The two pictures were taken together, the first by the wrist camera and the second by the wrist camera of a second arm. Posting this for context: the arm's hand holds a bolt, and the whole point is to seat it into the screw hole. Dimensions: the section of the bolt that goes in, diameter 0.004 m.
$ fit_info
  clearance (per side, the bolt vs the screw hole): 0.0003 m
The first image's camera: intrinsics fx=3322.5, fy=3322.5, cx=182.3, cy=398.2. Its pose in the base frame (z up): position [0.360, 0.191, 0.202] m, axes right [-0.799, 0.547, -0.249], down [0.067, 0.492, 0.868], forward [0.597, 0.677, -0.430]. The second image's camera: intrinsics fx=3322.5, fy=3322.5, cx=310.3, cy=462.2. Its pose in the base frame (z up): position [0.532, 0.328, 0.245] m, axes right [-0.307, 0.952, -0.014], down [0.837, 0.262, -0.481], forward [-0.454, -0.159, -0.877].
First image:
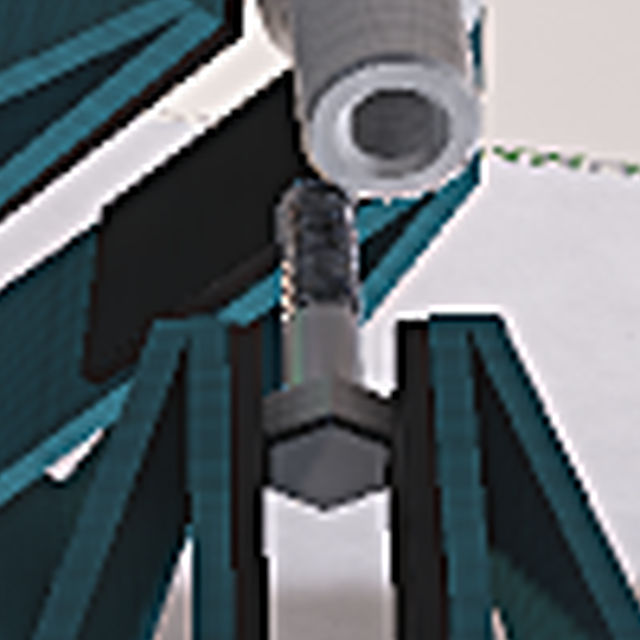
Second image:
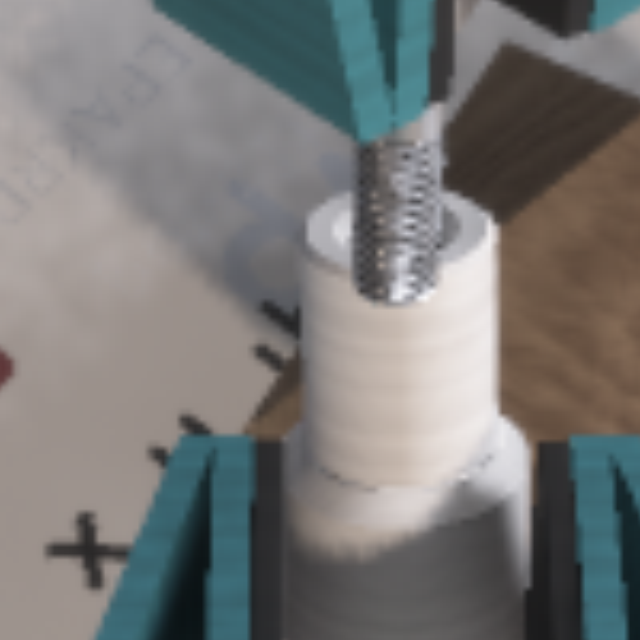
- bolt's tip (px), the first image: (317, 205)
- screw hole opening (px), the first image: (393, 131)
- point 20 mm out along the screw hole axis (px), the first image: (433, 388)
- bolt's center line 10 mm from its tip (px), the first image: (323, 346)
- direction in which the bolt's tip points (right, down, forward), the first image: [0.00, -0.74, 0.67]
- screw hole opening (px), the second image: (396, 227)
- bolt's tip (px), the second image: (394, 282)
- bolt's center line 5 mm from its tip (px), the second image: (397, 191)
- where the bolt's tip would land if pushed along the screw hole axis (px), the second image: (395, 289)
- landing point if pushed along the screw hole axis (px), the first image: (316, 201)
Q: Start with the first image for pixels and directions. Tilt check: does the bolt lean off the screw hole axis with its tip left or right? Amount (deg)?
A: 3° right
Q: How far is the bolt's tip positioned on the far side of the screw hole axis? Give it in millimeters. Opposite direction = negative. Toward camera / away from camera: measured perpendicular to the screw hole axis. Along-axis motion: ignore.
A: 3.7
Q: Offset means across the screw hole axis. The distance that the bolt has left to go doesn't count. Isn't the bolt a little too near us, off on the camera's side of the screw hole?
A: No
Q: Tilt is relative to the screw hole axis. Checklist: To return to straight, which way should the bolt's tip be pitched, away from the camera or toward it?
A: The tip should be pitched 6° away from the camera.
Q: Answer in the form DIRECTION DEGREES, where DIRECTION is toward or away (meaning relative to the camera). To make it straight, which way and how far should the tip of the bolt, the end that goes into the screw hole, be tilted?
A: away 6
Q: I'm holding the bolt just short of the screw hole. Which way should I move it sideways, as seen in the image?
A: Right.
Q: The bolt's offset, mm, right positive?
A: -4.4 mm
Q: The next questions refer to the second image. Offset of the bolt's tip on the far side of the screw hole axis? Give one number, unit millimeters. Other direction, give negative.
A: -5.7
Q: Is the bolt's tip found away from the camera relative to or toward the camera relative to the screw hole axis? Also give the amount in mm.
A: 5.7 mm toward
